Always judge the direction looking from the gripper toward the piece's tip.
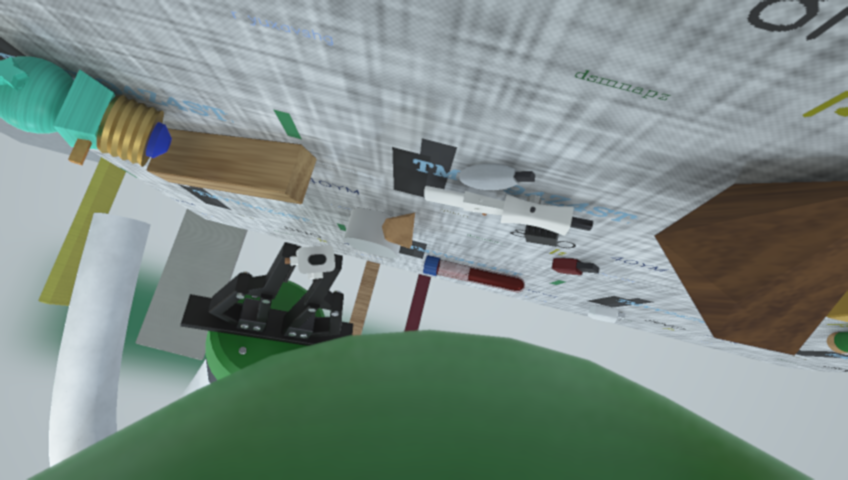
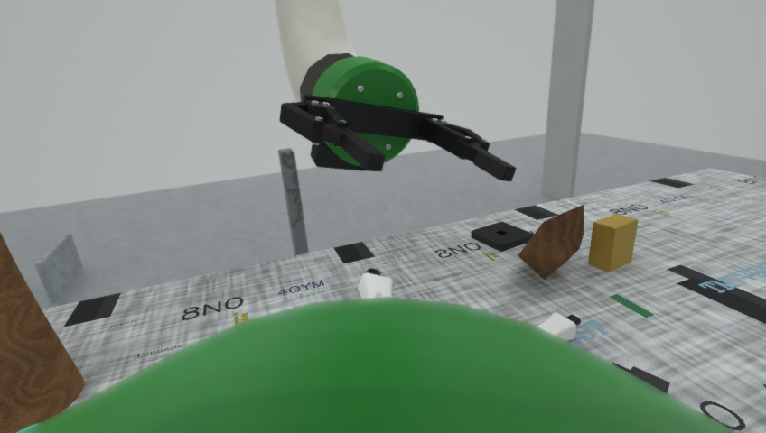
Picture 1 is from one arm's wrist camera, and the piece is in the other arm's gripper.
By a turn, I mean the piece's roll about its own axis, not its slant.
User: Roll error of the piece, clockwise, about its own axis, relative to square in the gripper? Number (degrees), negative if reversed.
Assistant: 19
